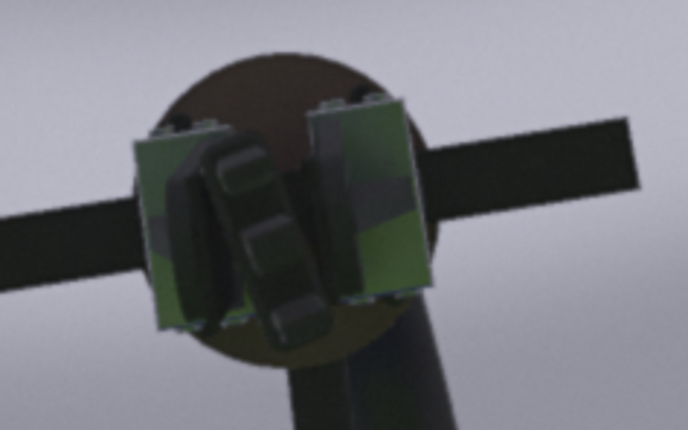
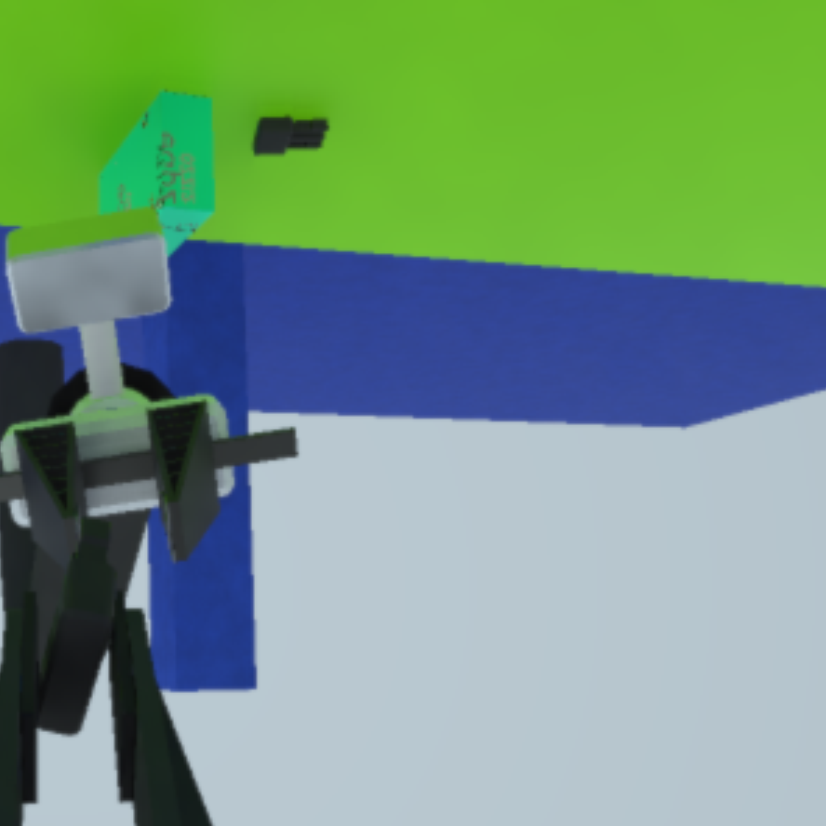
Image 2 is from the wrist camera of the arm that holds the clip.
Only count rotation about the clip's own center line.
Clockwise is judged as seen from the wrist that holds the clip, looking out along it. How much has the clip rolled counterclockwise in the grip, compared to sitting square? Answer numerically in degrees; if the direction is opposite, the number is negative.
-13
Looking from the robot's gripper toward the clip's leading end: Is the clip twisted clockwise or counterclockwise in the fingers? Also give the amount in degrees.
clockwise, 13°
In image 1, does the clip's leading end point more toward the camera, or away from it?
toward
